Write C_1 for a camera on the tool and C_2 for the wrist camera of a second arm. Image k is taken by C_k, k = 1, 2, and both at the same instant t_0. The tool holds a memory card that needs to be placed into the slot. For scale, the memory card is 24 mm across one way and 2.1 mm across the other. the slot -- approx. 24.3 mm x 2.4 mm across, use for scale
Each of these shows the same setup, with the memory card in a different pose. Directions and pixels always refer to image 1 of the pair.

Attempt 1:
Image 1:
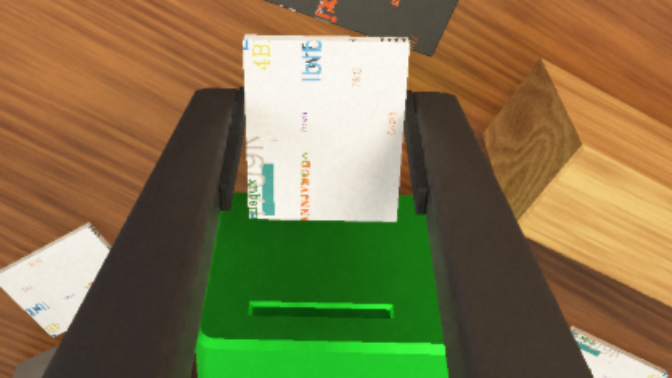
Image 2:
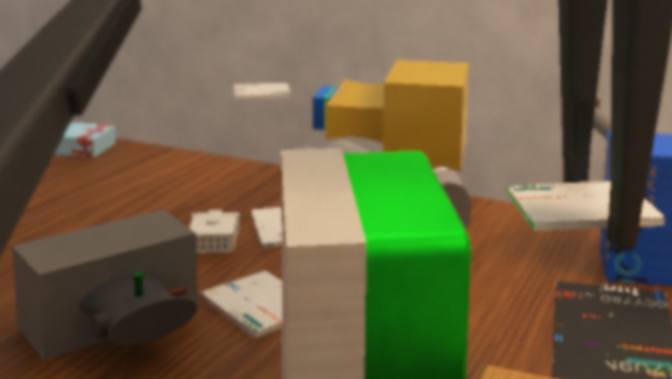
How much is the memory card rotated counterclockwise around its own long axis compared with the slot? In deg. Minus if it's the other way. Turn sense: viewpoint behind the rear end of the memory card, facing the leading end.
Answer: 0

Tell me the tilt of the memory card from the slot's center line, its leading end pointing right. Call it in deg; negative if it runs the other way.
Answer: 0

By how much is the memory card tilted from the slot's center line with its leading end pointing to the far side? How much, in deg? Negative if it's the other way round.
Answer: 0
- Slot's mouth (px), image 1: (321, 309)
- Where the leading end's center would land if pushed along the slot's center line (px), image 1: (321, 309)
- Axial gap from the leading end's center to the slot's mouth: 20.2 mm

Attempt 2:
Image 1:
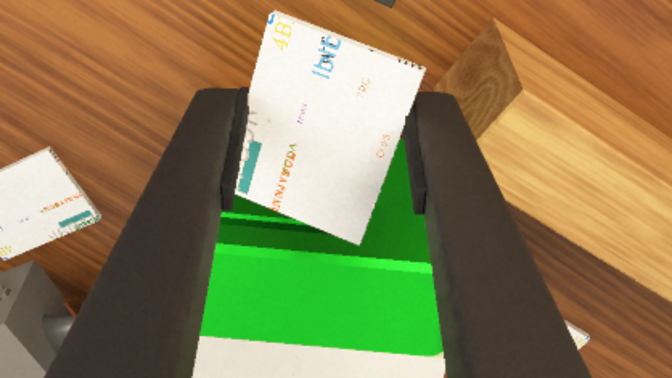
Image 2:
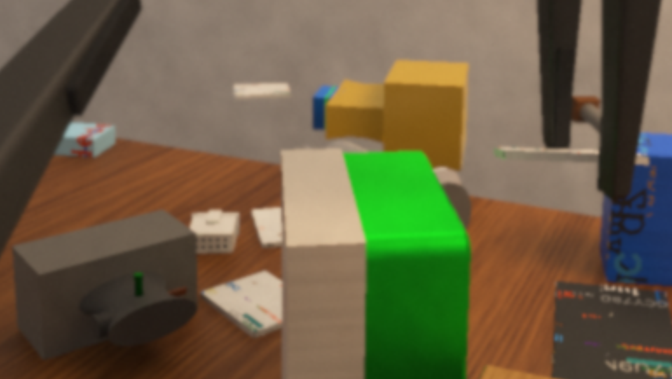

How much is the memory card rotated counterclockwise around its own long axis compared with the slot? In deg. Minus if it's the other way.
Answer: -16

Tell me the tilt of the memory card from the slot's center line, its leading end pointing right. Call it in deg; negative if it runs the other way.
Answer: -9

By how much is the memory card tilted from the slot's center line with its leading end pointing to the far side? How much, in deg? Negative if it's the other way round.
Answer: -1
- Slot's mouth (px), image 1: (268, 222)
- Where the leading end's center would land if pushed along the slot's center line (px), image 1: (285, 278)
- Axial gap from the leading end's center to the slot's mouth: 13.5 mm

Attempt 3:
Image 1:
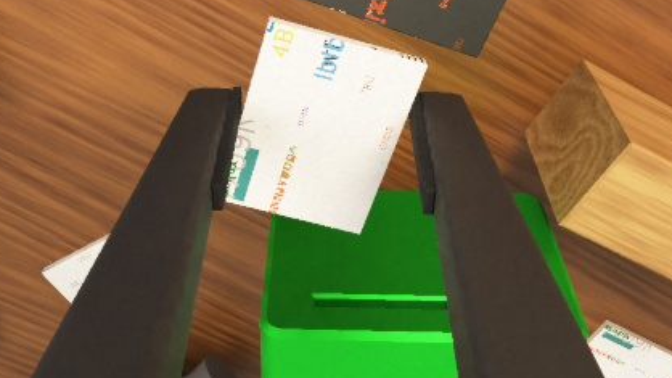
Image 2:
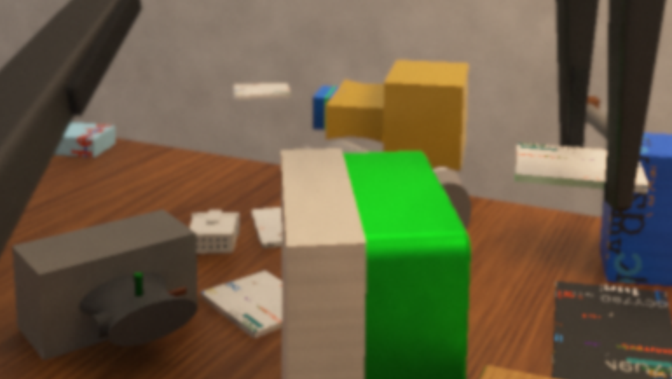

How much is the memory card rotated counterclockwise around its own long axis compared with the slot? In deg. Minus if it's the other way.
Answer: 1

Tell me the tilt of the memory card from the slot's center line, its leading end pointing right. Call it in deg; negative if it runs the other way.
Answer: -16

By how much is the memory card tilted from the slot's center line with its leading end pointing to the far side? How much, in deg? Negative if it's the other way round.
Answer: -2
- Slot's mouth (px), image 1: (380, 301)
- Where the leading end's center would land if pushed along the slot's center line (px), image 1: (290, 322)
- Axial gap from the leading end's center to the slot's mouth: 23.7 mm

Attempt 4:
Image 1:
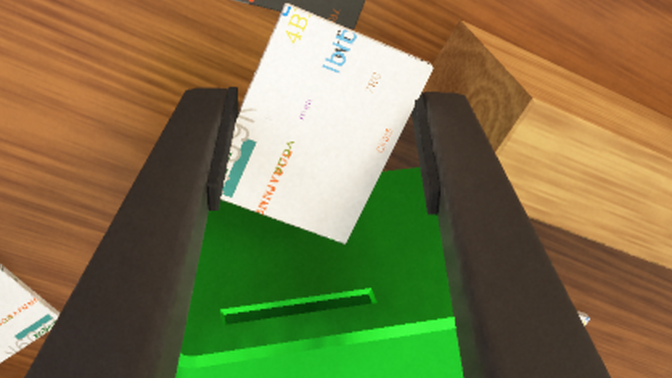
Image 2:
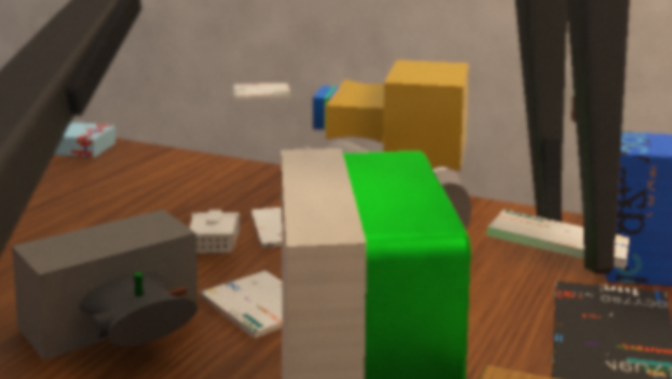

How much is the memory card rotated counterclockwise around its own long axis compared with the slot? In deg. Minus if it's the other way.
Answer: -10

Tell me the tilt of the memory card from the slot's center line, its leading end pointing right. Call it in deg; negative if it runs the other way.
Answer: -24

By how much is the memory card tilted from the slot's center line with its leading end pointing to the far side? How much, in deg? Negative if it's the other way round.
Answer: -11
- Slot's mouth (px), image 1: (299, 306)
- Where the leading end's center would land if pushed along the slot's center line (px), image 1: (277, 289)
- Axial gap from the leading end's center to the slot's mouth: 15.1 mm
